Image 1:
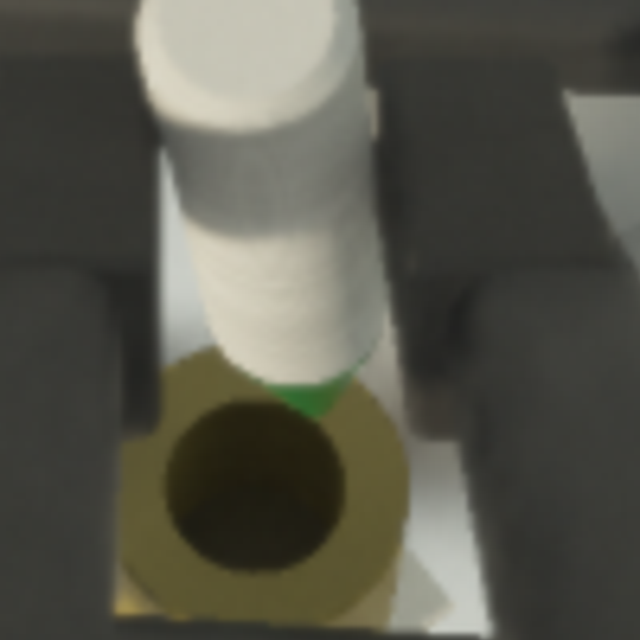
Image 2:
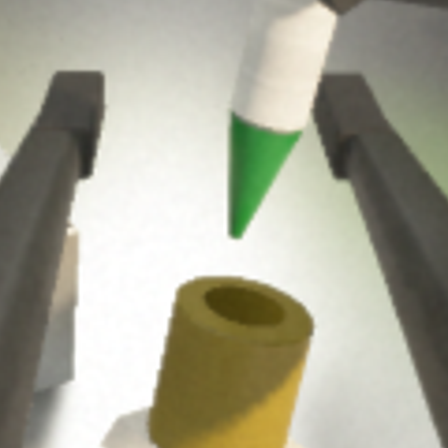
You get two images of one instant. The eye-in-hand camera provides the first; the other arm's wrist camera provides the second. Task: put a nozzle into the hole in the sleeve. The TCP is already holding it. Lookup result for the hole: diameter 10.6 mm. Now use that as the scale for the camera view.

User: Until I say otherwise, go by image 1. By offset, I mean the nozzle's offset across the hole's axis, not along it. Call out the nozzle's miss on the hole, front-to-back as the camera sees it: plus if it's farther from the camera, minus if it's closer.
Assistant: +2.7 mm

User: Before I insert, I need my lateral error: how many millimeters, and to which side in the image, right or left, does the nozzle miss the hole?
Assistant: 3.2 mm, right

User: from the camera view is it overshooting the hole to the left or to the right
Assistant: to the right

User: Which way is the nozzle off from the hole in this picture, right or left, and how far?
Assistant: Right, 3.2 mm

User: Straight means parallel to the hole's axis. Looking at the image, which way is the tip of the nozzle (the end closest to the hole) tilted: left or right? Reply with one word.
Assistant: right

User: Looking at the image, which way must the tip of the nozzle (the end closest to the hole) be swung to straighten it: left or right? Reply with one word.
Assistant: left

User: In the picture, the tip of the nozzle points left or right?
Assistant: right

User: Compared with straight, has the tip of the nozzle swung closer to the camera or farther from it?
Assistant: farther

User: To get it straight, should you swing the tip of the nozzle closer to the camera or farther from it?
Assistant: closer
